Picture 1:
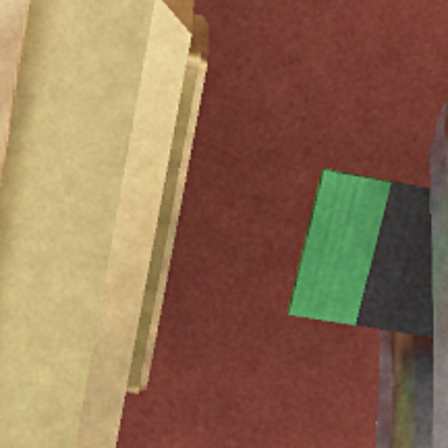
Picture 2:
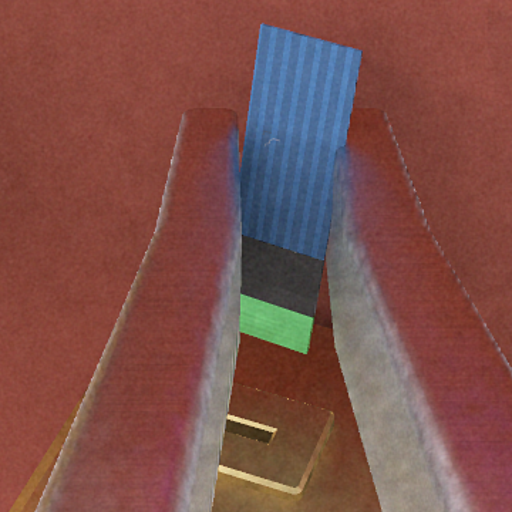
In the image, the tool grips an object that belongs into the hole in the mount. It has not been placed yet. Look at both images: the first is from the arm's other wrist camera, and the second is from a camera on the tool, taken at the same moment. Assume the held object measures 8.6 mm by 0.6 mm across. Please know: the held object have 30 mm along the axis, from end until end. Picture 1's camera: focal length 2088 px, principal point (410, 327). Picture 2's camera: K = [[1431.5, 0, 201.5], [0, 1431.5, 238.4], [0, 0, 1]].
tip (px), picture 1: (305, 241)
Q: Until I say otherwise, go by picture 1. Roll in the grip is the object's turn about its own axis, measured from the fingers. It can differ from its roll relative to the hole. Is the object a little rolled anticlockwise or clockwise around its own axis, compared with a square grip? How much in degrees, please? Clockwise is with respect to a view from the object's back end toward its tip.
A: clockwise, 24 deg
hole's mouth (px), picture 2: (222, 421)
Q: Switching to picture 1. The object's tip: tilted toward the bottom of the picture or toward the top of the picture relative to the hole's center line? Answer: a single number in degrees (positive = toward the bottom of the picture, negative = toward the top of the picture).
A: 0
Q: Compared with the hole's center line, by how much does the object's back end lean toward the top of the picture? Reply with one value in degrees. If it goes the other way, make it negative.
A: 0
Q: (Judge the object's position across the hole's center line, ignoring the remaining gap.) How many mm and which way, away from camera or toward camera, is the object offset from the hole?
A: 4.9 mm away from the camera.
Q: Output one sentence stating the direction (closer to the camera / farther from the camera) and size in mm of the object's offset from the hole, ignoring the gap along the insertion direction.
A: The object is 4.9 mm farther from the camera.
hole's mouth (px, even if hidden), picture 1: (177, 203)
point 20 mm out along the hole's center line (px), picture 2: (224, 259)
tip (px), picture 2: (263, 337)
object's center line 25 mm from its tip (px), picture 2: (302, 90)
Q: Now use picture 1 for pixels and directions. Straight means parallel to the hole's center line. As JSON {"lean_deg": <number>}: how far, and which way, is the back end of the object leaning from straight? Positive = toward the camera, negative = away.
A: {"lean_deg": -10}
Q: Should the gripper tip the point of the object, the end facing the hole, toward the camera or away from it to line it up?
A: Away from it
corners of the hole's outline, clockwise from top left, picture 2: (178, 402), (273, 430), (268, 441), (172, 412)
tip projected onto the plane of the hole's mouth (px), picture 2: (260, 394)
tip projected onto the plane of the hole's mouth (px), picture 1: (172, 217)
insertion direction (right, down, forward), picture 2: [0.00, 0.76, 0.65]
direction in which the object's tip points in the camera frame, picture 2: [-0.11, 0.84, 0.53]
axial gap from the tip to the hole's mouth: 7.6 mm
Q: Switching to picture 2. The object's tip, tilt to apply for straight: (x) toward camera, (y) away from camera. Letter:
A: y
